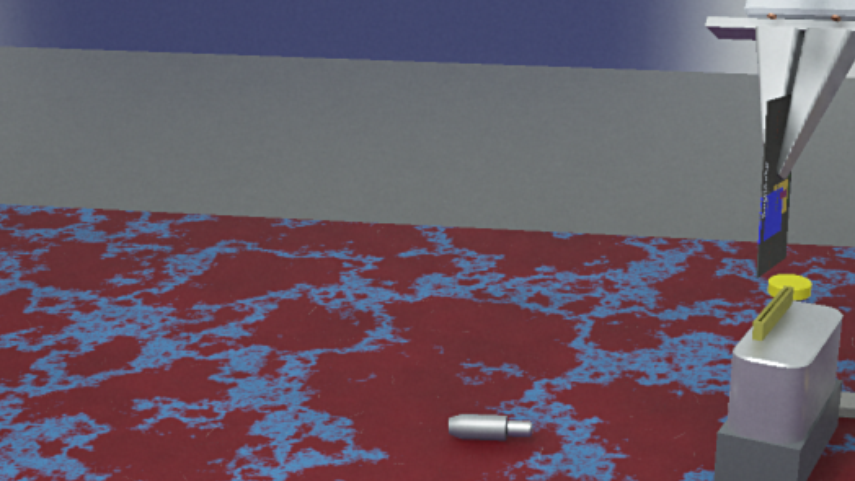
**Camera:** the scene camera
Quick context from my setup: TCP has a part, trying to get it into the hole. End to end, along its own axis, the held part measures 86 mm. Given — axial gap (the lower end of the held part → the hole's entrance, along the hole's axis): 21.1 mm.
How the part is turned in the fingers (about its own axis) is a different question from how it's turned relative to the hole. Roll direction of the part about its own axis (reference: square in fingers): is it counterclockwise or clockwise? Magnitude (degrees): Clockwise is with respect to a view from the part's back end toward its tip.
9.7° counterclockwise
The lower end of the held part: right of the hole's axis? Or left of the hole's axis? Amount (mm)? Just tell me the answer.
3.0 mm left
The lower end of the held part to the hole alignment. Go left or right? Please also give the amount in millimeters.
3.0 mm right
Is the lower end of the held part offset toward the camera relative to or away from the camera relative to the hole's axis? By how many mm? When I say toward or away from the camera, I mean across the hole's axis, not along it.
Unclear from this view: somewhere between 7.0 mm toward and 3.0 mm away. I'd look again from closer, or from another side.
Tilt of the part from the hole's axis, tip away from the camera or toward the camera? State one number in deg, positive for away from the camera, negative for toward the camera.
-6.6
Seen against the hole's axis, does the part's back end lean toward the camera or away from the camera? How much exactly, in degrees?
6.6° away
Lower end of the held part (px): (771, 267)
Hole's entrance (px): (774, 303)
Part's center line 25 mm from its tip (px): (774, 219)
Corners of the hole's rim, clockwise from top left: (786, 287), (789, 288), (761, 321), (758, 320)
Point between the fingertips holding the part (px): (775, 176)
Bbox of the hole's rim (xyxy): [758, 287, 789, 321]
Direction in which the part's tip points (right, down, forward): [-0.01, 0.96, 0.27]
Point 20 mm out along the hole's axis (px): (777, 267)
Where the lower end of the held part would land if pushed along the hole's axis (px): (768, 306)
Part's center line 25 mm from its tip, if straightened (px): (775, 220)
